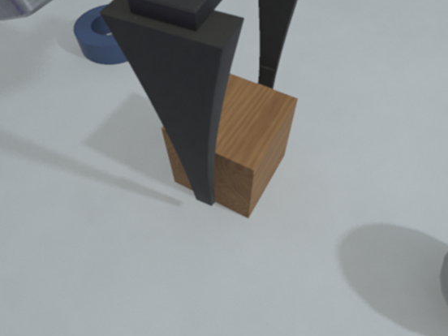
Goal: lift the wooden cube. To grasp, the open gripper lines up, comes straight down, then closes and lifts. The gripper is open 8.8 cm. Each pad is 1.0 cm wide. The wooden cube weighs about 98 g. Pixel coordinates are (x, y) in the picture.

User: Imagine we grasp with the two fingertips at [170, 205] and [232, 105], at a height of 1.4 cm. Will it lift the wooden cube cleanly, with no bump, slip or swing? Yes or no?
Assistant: Yes
